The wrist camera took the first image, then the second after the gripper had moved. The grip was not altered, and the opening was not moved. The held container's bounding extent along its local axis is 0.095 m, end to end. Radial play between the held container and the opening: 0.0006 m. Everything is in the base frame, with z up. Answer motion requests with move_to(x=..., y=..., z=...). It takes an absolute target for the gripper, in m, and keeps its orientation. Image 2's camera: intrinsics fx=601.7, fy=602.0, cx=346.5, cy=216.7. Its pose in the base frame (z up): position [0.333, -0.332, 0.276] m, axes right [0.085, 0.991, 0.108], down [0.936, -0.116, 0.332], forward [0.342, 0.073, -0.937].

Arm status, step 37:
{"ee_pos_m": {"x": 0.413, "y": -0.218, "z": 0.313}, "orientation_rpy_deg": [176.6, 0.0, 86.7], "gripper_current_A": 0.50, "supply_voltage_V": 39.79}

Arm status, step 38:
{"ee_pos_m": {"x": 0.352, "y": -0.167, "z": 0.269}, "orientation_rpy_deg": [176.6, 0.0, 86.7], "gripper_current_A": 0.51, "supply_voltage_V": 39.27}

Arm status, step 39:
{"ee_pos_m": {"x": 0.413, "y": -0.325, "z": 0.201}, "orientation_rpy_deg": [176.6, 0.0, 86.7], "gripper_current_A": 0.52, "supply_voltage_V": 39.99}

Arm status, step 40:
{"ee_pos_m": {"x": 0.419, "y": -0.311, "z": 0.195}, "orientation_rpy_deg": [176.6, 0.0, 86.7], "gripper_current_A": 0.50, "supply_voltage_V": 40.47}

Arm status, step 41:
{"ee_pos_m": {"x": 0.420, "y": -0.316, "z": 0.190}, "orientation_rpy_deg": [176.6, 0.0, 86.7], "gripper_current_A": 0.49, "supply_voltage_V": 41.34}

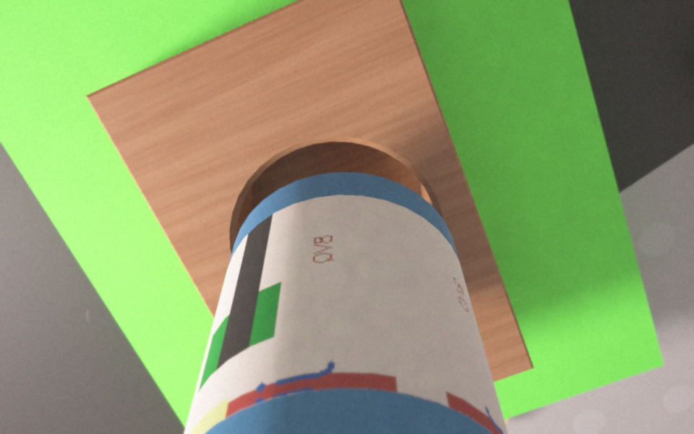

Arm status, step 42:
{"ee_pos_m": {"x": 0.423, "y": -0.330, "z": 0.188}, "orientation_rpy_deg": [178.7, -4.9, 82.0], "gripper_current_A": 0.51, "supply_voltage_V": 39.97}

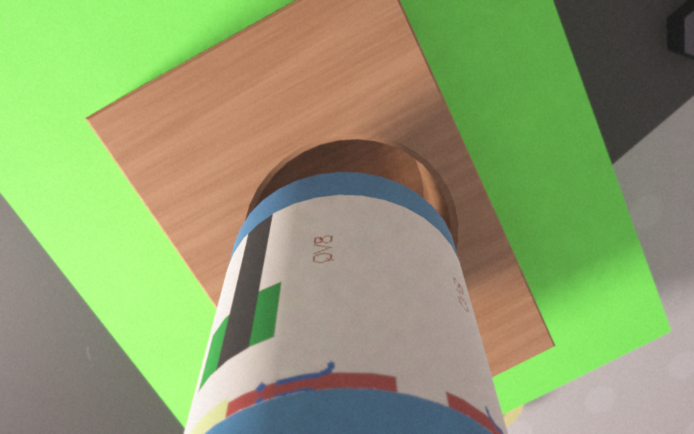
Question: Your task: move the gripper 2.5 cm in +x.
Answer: move_to(x=0.448, y=-0.330, z=0.188)
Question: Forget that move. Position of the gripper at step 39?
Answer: {"x": 0.413, "y": -0.325, "z": 0.201}
